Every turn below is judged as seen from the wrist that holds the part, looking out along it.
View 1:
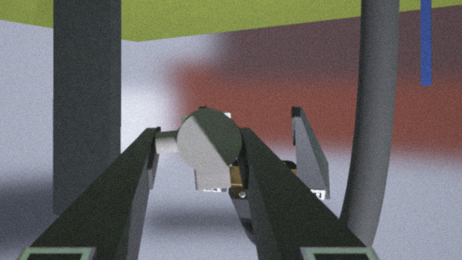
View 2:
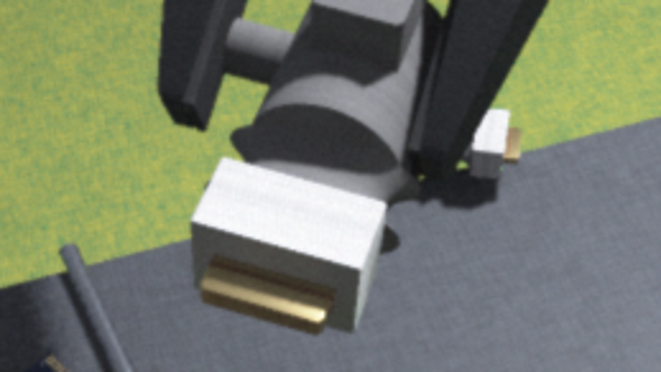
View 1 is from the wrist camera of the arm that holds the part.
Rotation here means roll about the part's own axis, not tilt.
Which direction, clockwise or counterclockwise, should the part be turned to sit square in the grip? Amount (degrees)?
clockwise, 5.3°
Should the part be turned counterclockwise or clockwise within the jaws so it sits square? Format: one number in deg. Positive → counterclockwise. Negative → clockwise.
-5.3
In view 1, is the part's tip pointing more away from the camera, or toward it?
away
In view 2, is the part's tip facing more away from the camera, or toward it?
toward
